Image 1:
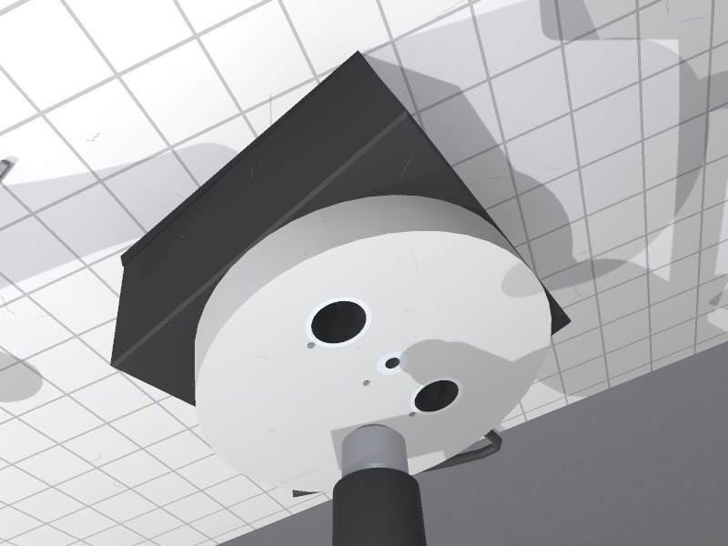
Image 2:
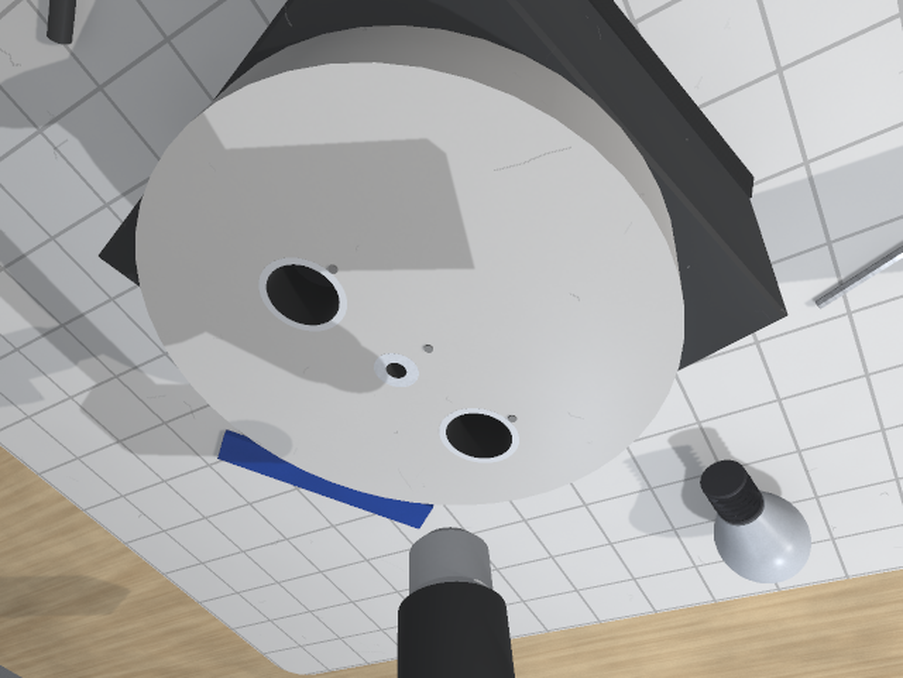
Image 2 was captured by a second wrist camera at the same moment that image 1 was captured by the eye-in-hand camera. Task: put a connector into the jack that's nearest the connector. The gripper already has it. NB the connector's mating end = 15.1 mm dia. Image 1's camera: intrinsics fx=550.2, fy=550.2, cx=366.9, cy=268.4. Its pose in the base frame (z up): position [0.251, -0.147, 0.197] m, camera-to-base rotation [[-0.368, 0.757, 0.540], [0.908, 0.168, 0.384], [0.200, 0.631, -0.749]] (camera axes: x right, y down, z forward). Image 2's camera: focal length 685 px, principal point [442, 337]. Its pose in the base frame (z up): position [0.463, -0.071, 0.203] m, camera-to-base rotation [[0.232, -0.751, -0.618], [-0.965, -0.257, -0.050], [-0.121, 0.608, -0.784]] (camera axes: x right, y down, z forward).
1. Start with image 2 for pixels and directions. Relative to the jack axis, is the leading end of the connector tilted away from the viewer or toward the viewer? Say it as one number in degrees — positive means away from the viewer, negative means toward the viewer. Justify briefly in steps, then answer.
If it were straight, the connector would be seen about 58° from end-on
It's seen about 55° from end-on
Its tail end leans 58 - 55 = 3° toward the viewer, so its leading end points away from the viewer
=> 3
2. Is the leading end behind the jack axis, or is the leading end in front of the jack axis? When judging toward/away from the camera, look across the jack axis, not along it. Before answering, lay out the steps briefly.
Image 2: leading end at [448, 544], jack at [478, 436]
Image 1: leading end at [373, 437], jack at [339, 322]
Let g be the gap along the axis, d the offset away from image 2's camera, and s the offset to the right in image 2
s ≈ -2.2 mm
In image 2 it looks 21.2 mm out along the axis: 0.76 g + 0.65 d + 0.01 s = 21.2
In image 1 it looks 28.5 mm out along the axis: 0.7 g - 0.65 d - 0.3 s = 28.5
Solving: g = 33.6 mm, d = -6.6 mm
=> In front
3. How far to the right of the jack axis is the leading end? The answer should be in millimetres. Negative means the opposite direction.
-2.2
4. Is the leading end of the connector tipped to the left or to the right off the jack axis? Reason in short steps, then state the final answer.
Leading end at [448, 544]
20 mm back along its center line: [454, 645]
If it were straight, that would be at [428, 646]
The difference has a component of 24.6 px to the right
At about 5.93 px/mm, that's 24.6 / 5.93 = 4.1 mm
Its tail end leans asin(4.1 / 20) = 12° that way, so its leading end points to the left
=> Left
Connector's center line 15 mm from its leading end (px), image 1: [376, 496]
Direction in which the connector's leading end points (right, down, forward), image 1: [-0.04, -0.62, 0.78]
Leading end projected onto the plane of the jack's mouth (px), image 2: [472, 415]
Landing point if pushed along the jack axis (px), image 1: [341, 340]
